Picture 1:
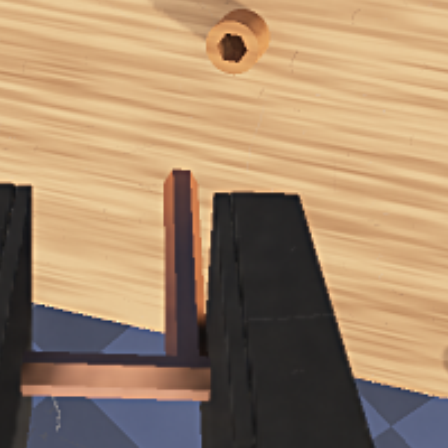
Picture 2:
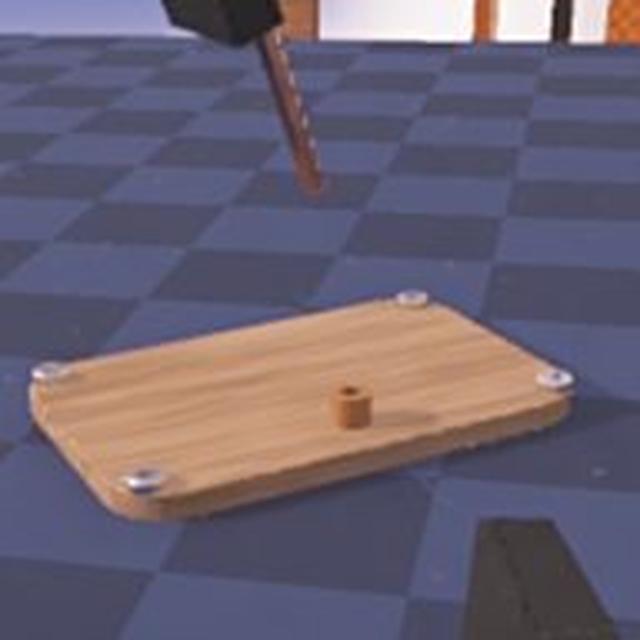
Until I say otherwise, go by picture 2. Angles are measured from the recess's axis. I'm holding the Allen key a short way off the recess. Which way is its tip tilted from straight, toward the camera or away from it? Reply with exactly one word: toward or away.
away

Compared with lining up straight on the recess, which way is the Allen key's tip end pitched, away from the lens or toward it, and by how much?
Away from the lens, 10°

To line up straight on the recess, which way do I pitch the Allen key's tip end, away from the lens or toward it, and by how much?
Toward the lens, 10°

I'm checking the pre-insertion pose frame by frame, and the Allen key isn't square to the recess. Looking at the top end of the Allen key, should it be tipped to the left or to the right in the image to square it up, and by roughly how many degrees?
To the right, about 17°

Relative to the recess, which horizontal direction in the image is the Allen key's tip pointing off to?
Right

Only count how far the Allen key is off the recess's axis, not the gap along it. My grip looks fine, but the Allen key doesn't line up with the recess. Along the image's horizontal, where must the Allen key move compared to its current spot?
To the right of it.

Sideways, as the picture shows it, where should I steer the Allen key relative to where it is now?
Further right

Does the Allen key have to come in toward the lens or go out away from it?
in

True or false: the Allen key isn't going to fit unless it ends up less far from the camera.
True

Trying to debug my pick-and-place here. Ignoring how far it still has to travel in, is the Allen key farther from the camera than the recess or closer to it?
Farther
